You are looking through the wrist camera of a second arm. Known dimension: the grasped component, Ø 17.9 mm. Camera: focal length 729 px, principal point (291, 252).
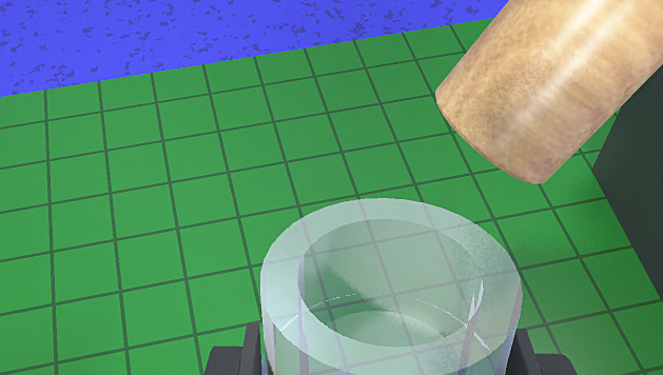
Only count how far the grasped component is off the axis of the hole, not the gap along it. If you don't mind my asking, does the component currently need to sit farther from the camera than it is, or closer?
closer
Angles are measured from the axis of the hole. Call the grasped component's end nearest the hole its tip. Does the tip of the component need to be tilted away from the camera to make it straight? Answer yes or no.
yes
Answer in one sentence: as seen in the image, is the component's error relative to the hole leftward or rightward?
Its error is rightward.
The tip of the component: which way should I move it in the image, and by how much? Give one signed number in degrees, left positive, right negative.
-31.9°
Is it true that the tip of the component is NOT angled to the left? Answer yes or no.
no
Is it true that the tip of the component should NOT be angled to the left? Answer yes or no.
yes
